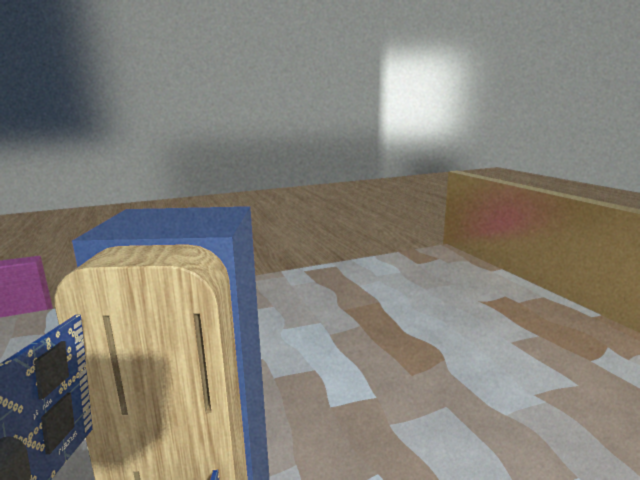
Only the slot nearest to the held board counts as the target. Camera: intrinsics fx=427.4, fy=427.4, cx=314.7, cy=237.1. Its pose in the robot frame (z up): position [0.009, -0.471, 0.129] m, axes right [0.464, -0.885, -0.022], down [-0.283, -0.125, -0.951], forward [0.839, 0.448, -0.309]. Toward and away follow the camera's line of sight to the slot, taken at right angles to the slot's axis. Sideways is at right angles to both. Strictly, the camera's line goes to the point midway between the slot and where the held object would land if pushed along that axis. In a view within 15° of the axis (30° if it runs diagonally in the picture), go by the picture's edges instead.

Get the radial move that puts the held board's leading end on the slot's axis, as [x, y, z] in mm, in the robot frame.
[2.1, -3.9, -3.9]

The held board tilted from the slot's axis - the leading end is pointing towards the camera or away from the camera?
away

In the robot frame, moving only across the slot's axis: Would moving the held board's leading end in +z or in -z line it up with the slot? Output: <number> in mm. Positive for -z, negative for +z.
4

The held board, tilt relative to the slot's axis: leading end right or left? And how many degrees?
right, 5°

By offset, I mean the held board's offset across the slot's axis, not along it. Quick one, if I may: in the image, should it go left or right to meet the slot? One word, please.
right

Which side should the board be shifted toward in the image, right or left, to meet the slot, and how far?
Right, 6 mm

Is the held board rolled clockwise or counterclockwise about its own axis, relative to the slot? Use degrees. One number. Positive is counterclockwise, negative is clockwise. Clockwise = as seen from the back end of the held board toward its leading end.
-1

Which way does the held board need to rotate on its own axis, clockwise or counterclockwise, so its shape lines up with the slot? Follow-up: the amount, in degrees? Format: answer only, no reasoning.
counterclockwise, 1°
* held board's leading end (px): [84, 373]
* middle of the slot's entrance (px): [115, 367]
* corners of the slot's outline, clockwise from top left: [102, 315], [109, 315], [128, 414], [121, 414]
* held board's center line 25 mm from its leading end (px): [24, 428]
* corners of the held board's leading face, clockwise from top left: [75, 314], [81, 314], [93, 428], [87, 428]
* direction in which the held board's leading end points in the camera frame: [0.00, -0.18, 0.98]
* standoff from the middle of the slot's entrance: 8 mm
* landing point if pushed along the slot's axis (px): [98, 356]
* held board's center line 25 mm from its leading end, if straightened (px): [27, 441]
